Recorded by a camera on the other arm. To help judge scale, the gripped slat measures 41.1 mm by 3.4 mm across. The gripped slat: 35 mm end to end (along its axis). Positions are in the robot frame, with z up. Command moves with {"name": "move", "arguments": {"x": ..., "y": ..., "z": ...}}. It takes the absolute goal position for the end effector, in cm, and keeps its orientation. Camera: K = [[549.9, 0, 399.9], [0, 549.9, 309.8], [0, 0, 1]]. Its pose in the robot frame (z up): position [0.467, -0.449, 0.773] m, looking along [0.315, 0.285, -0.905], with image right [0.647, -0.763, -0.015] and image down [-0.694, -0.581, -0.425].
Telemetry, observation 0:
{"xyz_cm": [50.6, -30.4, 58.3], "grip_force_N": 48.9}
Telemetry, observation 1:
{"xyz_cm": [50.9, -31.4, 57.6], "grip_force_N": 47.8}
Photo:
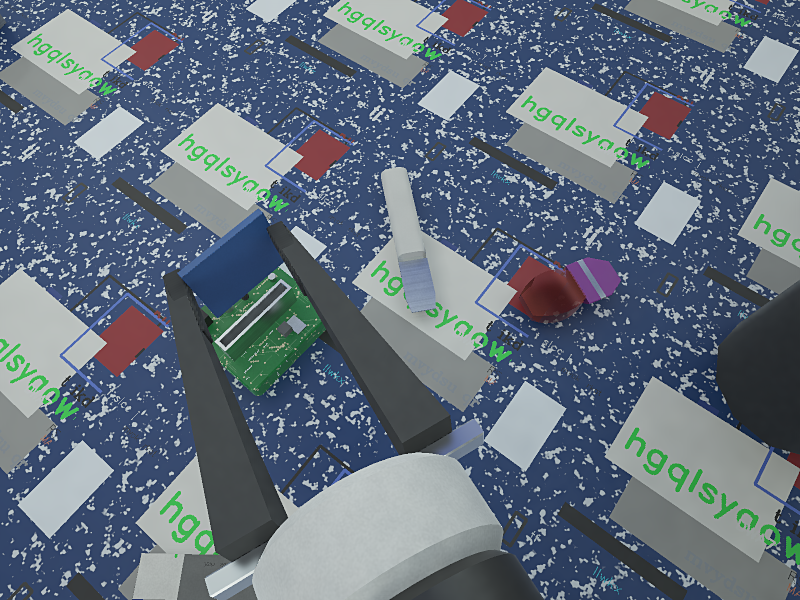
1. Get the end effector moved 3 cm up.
{"name": "move", "arguments": {"x": 50.9, "y": -31.4, "z": 60.6}}
